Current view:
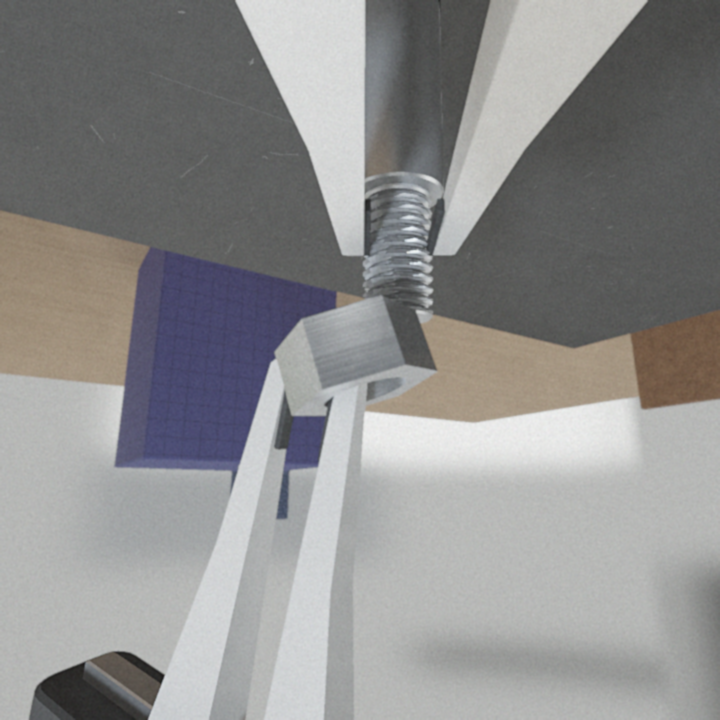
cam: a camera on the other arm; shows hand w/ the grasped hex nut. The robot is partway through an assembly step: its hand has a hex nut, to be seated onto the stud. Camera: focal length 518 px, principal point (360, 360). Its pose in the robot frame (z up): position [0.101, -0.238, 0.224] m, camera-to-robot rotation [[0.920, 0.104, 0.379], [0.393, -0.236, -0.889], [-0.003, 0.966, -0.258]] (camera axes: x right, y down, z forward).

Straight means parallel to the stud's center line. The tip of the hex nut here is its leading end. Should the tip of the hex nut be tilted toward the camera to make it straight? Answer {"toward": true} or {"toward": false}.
{"toward": true}
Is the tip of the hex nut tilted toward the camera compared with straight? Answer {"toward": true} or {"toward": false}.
{"toward": false}
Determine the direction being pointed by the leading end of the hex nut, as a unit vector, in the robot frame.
[-0.26, -0.14, -0.96]
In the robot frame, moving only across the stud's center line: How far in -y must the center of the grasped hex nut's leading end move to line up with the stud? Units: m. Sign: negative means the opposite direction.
+0.0077
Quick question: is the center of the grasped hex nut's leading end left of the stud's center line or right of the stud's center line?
Left
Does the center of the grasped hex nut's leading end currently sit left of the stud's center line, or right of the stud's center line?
Left
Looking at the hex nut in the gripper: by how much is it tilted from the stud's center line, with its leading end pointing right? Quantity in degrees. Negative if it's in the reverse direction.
-17
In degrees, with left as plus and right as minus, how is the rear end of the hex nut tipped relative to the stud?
-17°
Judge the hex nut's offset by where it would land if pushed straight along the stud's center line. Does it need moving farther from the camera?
Yes.
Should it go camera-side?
No.
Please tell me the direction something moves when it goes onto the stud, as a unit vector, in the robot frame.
[-0.05, 0.12, -0.99]
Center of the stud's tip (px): (398, 319)
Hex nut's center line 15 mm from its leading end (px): (363, 385)
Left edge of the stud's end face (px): (365, 319)
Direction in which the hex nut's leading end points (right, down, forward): [-0.29, -0.92, 0.27]
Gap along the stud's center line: 0.0059 m
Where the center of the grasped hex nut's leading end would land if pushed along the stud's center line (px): (345, 306)
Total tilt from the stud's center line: 19°
